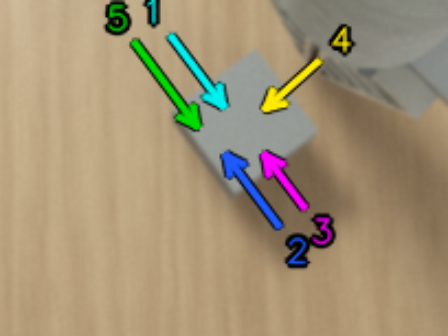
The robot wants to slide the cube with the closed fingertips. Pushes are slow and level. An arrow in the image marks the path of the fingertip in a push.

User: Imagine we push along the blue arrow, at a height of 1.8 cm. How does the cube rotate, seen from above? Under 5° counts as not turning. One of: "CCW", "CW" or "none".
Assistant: CW
